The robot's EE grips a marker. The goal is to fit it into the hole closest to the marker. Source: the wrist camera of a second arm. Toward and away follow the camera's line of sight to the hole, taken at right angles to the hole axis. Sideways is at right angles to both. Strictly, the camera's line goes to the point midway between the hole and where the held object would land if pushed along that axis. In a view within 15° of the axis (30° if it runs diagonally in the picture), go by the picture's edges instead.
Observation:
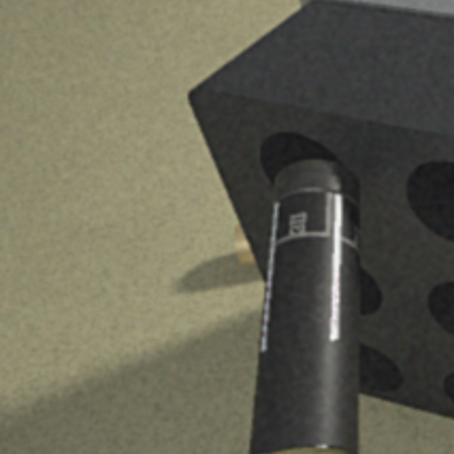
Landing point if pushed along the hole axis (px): [335, 163]
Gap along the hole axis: 7 mm
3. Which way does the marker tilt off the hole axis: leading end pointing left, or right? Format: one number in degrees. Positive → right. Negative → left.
-28
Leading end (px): [318, 182]
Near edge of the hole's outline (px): [329, 150]
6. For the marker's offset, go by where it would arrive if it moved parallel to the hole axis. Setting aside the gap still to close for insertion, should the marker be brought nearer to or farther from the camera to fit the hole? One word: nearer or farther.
farther
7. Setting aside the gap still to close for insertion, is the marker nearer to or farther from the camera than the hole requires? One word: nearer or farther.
nearer
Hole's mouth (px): [307, 175]
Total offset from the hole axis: 11 mm
